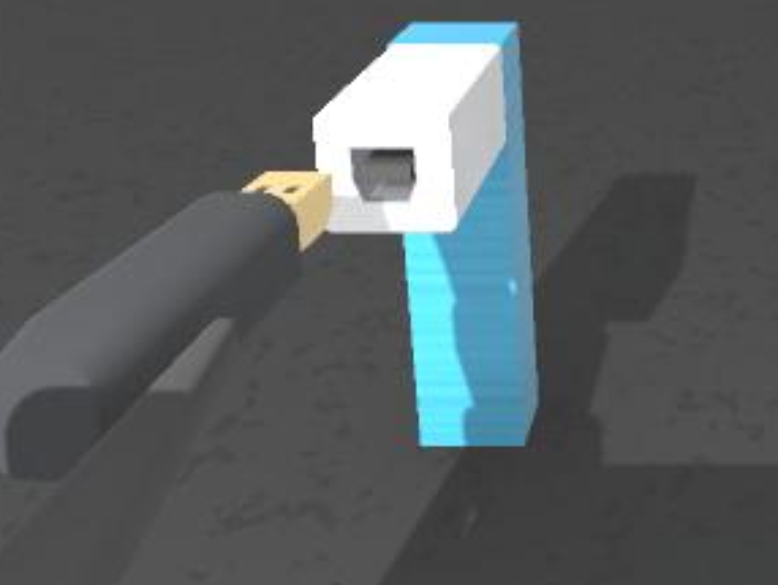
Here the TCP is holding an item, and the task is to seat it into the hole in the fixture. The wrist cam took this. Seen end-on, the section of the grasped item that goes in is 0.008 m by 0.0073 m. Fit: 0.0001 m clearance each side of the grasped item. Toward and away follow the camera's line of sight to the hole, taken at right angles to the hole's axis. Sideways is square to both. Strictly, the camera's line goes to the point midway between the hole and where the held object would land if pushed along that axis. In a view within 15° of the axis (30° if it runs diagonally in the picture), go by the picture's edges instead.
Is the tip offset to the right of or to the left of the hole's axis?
left
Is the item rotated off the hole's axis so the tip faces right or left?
right
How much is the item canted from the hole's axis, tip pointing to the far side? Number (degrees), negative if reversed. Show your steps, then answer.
If it were straight, the item would be seen about 35° from end-on
It's seen about 35° from end-on
Its tail end leans 35 - 35 = 0°
Answer: 0
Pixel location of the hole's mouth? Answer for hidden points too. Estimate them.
(384, 175)
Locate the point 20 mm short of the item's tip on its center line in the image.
(207, 279)
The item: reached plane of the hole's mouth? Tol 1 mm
no
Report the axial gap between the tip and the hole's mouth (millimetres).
8.4
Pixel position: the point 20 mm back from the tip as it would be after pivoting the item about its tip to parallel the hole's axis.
(217, 290)
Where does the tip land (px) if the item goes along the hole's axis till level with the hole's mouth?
(330, 168)
